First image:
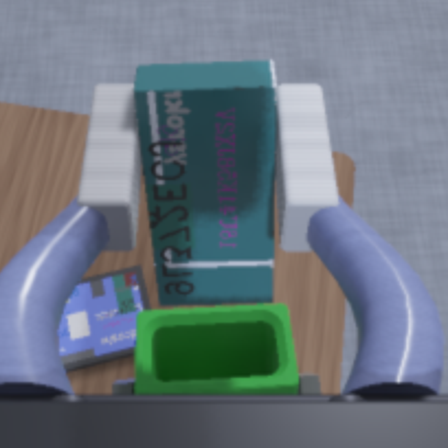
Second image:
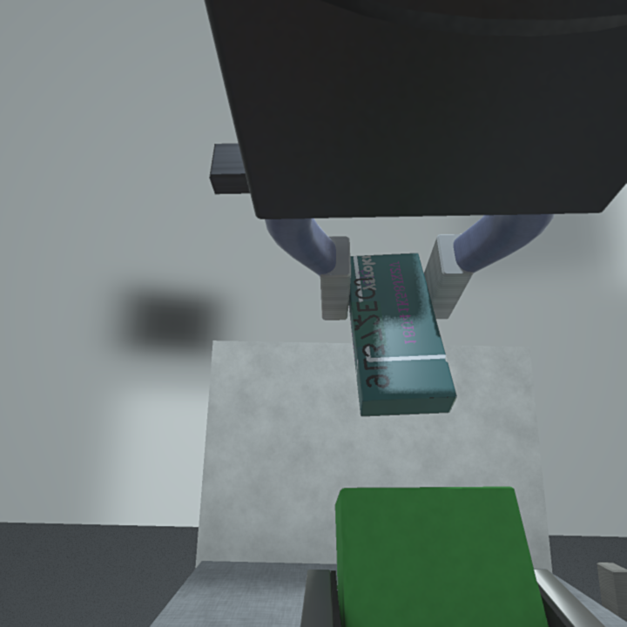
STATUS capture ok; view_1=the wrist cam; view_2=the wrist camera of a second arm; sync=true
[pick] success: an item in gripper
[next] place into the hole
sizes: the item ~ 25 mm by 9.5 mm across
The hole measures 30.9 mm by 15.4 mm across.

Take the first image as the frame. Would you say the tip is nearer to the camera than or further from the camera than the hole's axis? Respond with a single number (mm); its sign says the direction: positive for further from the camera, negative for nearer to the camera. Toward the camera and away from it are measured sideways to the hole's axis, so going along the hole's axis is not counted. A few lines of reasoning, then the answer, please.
The first image: tip at x=215, y=289, hole at x=214, y=345
The second image: tip at x=407, y=407, hole at x=417, y=495
Let g be the gap along the axis, d the offset away from the first image's camera, and s the offset to the right in the first image
s ≈ 0.6 mm
In the first image it looks 12.2 mm out along the axis: 0.53 g + 0.85 d = 12.2
In the second image it looks 21.9 mm out along the axis: 0.99 g - 0.15 d - 0.03 s = 21.9
Solving: g = 22.2 mm, d = 0.5 mm
Answer: +0.5
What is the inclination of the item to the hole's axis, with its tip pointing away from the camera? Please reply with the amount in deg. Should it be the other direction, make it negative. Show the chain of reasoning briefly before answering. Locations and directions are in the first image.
If it were straight, the item would be seen about 36° from end-on
It's seen about 43° from end-on
Its tail end leans 43 - 36 = 7° further from the camera, so its tip points nearer to the camera
Answer: -7
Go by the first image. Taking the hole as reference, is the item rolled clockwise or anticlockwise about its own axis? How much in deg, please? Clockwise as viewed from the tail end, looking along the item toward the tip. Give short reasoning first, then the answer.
Across its tip, its midline runs from x=160, y=290 to x=272, y=287
Matched to the hole, that would run from x=160, y=292 to x=271, y=285
So it's rolled about 3° clockwise
Answer: 3 degrees clockwise
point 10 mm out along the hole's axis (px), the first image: x=214, y=322
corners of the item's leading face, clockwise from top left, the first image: x=161, y=275, x=270, y=272, x=273, y=304, x=158, y=307
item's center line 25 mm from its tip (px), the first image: x=211, y=203
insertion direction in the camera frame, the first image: [0.02, 0.73, 0.68]
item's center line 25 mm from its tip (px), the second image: x=393, y=332
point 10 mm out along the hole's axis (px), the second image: x=411, y=453
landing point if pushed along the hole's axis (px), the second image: x=419, y=496
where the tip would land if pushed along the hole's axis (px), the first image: x=217, y=344
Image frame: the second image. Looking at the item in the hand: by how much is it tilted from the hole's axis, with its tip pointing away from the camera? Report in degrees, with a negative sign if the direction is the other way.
-6
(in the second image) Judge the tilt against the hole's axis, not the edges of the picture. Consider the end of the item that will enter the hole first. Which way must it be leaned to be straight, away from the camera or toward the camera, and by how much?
Away from the camera, 6°
